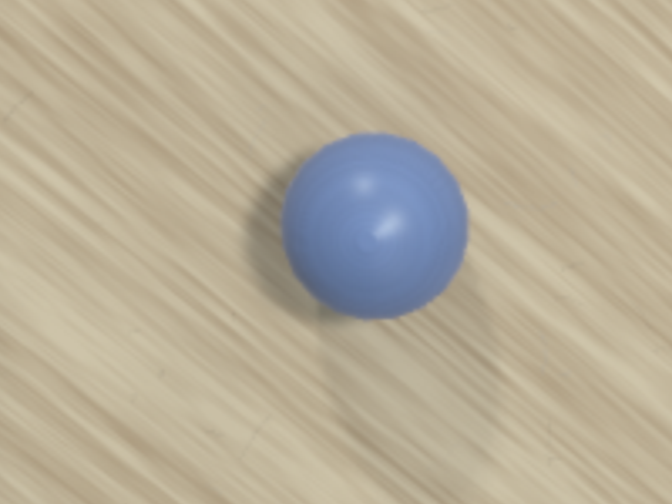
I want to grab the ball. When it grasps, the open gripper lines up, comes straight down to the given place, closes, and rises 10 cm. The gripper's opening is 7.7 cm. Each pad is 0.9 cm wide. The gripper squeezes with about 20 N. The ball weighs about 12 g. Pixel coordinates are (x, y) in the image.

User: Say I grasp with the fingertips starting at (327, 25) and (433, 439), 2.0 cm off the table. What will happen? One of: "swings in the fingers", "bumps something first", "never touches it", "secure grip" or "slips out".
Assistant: secure grip
